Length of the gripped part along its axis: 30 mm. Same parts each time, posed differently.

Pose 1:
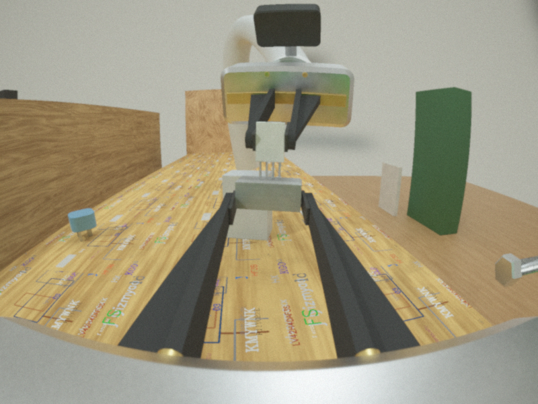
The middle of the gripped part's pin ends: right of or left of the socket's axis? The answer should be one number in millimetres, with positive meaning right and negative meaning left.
0

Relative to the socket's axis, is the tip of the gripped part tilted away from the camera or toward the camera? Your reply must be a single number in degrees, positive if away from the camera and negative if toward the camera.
0

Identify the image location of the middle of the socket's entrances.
(269, 178)

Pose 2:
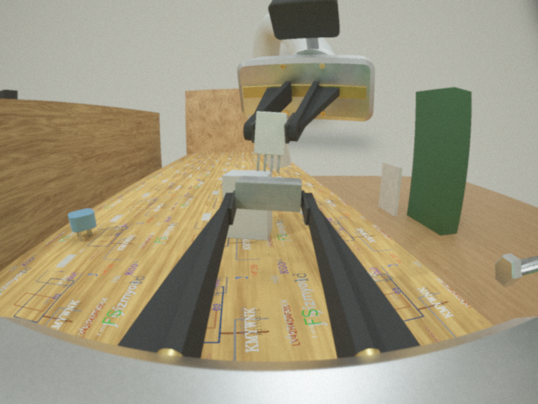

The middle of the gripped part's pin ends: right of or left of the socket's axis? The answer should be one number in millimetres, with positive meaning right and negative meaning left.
-1

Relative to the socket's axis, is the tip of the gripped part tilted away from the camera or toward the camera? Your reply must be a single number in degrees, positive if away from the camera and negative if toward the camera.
-1

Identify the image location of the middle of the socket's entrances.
(269, 178)

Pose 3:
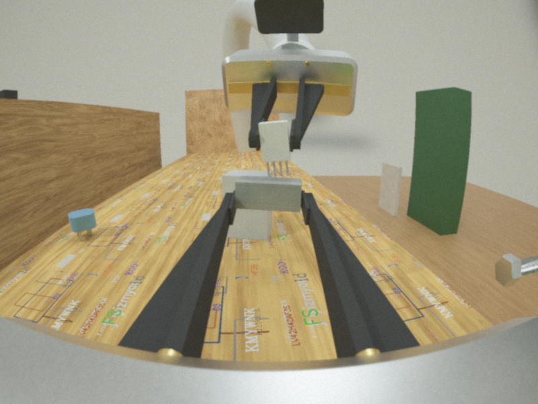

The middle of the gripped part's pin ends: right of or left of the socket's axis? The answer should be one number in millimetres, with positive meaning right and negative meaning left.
5

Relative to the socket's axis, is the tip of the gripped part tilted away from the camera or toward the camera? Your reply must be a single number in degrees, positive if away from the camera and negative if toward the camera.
7

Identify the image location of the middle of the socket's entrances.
(269, 178)

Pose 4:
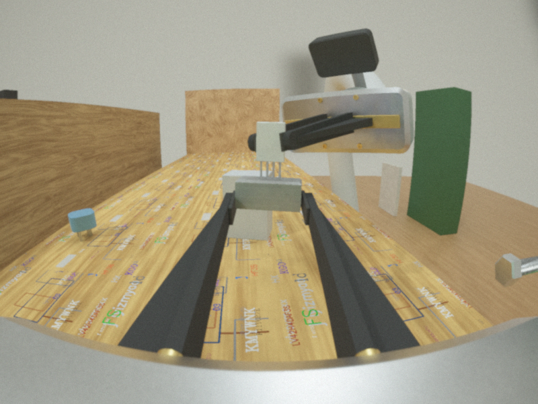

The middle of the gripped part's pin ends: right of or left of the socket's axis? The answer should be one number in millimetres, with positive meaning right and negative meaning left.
0

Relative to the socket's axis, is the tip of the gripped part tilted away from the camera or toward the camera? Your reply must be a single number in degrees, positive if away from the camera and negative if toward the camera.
3

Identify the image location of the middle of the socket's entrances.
(269, 178)
